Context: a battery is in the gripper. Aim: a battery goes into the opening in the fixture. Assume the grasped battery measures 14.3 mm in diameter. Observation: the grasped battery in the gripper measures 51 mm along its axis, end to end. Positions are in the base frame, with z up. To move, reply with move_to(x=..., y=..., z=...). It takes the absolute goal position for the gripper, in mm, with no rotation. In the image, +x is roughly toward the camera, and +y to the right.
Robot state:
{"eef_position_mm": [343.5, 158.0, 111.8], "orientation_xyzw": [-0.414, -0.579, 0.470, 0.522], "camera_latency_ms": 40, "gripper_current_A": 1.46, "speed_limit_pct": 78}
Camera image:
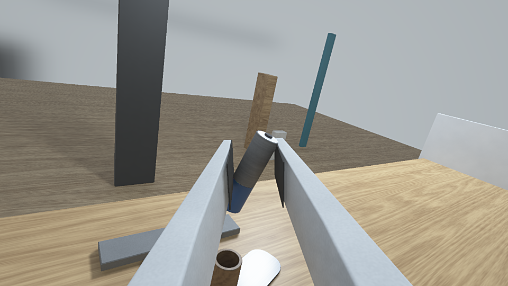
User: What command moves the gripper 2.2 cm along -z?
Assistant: move_to(x=343.5, y=158.0, z=89.8)
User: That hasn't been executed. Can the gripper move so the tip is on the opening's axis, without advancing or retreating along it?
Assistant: move_to(x=344.7, y=163.2, z=111.8)
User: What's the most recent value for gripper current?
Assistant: 1.46 A
